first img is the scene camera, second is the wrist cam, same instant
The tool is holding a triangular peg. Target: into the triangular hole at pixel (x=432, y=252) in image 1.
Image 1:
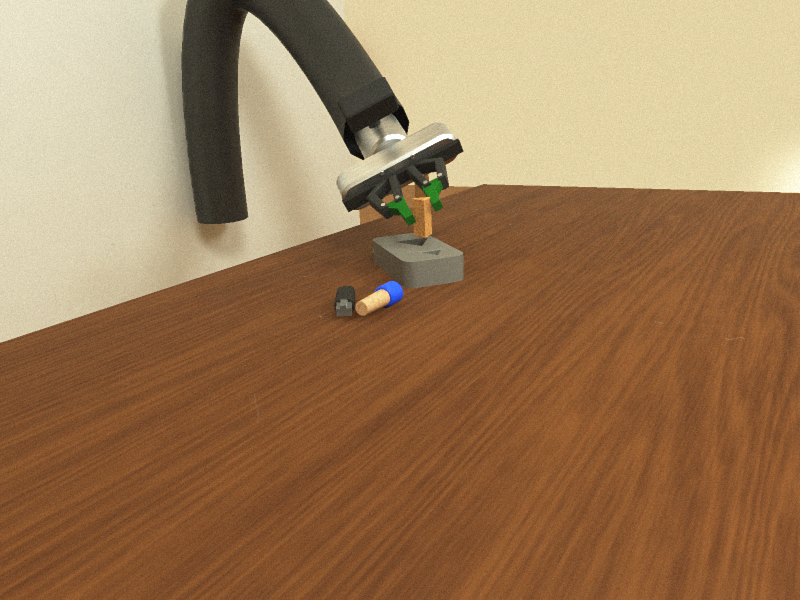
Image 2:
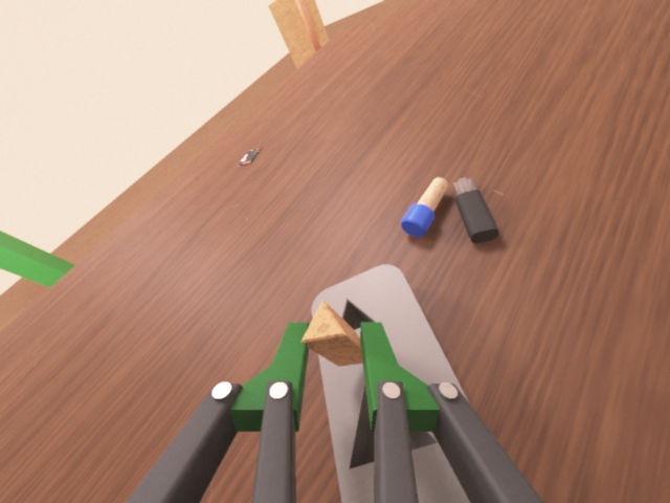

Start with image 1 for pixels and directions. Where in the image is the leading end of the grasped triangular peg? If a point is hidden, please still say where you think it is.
x=423, y=236
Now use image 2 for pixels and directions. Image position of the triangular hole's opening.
x=352, y=318
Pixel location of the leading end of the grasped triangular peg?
x=356, y=352
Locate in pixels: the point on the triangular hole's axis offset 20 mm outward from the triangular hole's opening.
x=338, y=302
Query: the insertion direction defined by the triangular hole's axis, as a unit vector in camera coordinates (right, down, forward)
[0.40, 0.57, 0.71]
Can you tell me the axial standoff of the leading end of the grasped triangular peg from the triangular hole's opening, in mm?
10.3 mm
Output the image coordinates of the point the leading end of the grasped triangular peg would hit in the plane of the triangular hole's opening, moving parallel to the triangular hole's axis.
x=363, y=358
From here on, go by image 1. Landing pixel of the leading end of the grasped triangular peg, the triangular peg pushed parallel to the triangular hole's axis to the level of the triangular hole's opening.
x=424, y=247
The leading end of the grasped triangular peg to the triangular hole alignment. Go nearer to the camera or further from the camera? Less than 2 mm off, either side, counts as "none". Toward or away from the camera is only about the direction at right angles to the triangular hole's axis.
nearer
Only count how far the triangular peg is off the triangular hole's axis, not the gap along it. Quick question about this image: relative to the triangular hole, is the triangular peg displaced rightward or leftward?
It's displaced leftward.
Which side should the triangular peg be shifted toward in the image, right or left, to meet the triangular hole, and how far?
Right, 7.4 mm
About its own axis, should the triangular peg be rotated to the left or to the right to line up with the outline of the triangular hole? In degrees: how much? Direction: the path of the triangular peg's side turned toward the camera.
right, 12 deg
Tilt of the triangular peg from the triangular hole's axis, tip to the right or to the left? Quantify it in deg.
0 deg
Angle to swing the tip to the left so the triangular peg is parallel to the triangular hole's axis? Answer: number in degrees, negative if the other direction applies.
0
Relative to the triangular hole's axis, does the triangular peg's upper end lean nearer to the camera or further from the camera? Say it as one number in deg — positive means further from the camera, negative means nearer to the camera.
0
